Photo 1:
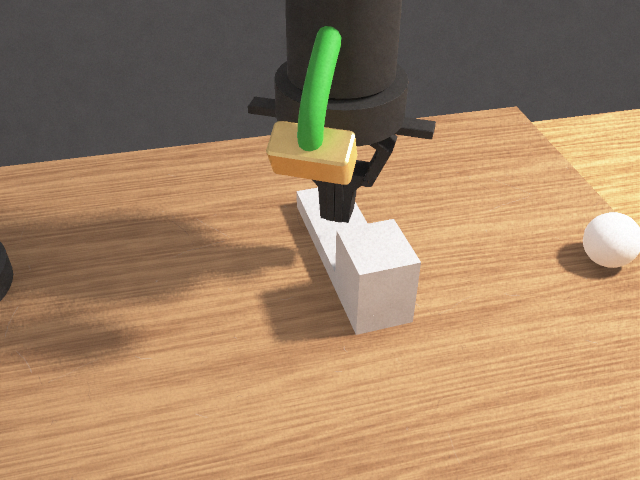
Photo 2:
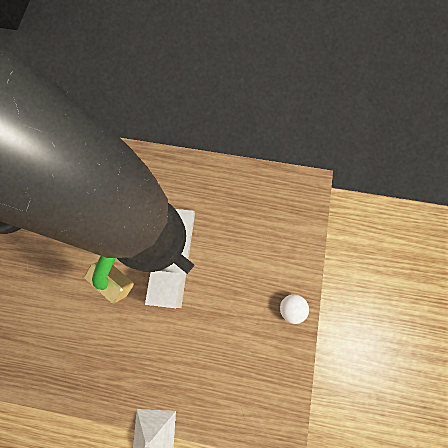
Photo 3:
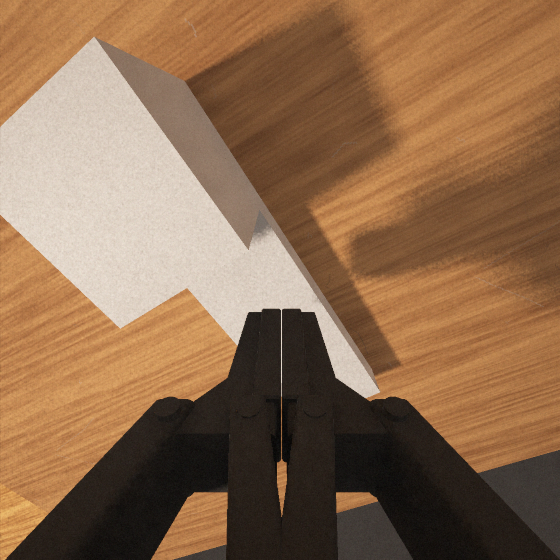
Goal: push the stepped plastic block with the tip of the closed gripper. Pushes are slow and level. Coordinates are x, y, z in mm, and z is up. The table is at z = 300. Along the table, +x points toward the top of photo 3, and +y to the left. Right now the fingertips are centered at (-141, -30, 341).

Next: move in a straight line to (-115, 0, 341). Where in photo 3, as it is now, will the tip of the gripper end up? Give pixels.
(172, 257)

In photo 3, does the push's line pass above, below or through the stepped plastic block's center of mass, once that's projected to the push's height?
Through it

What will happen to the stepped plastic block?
It slides along with almost no turn.

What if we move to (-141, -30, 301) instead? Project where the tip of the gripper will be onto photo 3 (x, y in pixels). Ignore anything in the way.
(281, 280)

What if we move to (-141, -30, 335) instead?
(281, 326)
